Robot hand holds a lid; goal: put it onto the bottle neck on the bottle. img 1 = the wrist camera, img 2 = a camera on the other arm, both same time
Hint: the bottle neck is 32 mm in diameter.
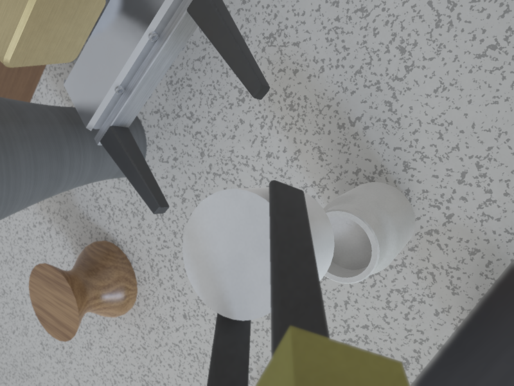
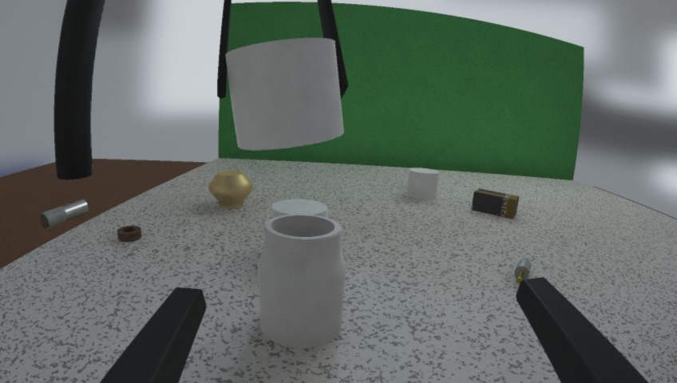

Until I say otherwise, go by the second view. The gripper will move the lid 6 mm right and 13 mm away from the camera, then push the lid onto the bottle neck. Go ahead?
No. Swing the lid's back end 9° right and 4° away from the camera, pivoting on its leading end. Then make that move, and push it straight on.
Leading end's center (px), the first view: [283, 239]
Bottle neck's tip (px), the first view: [340, 247]
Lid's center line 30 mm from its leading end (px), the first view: [237, 253]
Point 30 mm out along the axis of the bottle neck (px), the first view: [309, 272]
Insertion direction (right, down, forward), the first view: [0.54, -0.19, 0.82]
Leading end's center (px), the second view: [290, 138]
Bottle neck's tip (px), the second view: [302, 225]
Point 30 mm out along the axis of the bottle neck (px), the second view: [305, 152]
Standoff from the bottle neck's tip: 36 mm
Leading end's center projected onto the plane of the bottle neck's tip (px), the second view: [288, 237]
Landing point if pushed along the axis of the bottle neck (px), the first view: [325, 215]

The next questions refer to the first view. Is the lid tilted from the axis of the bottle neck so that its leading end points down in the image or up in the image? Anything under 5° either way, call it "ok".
Down

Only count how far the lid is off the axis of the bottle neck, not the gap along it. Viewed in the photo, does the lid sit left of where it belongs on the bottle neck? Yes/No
Yes

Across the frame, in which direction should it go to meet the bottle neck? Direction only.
right
